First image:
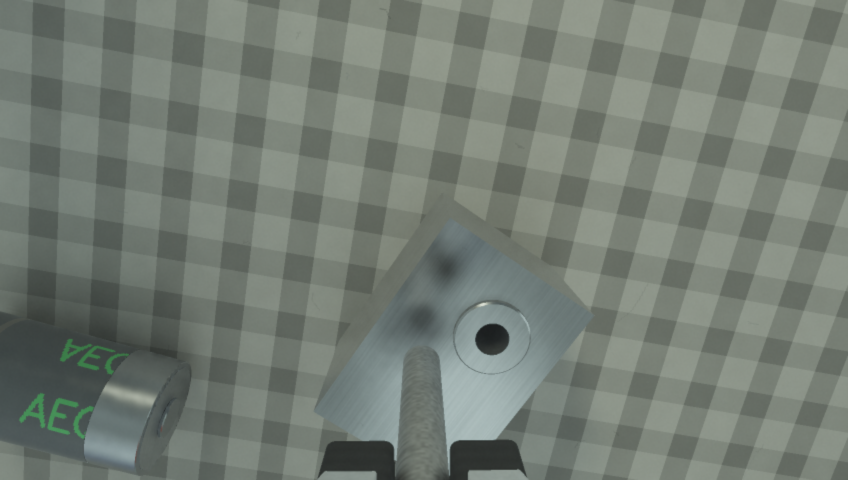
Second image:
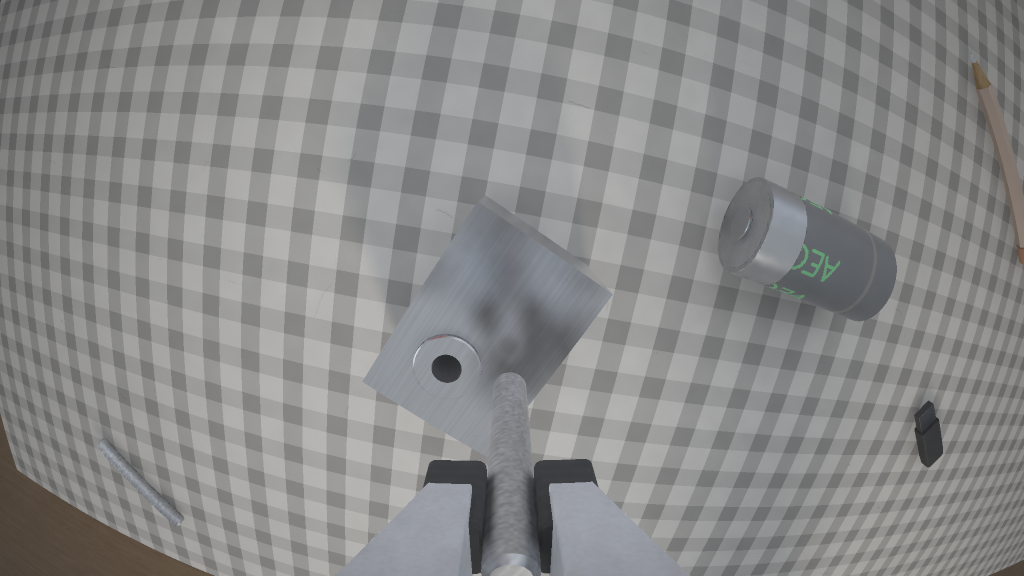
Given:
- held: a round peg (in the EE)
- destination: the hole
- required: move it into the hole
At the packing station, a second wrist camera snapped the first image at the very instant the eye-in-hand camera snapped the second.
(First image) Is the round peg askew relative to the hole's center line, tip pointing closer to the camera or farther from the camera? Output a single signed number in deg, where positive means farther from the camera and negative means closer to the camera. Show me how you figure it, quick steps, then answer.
If it were straight, the round peg would be seen about 26° from end-on
It's seen about 26° from end-on
Its back end leans 26 - 26 = 0°
So: 0
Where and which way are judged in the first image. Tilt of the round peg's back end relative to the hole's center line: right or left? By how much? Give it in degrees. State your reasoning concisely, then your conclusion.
Tip at (421, 360)
30 mm back along its center line: (422, 444)
If it were straight, that would be at (422, 444)
The difference has a component of 0.0 px left
At about 6.33 px/mm, that's 0.0 / 6.33 = 0.0 mm
Its back end leans asin(0.0 / 30) = 0° that way
So: 0 deg
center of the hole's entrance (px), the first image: (492, 339)
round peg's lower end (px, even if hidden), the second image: (509, 385)
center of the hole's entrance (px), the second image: (446, 368)
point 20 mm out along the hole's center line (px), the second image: (435, 403)
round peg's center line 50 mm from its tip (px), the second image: (510, 525)
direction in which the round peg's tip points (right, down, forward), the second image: [-0.01, -0.23, 0.97]
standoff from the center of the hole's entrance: 10.4 mm
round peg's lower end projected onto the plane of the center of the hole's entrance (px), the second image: (509, 368)
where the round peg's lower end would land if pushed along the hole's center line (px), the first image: (421, 340)
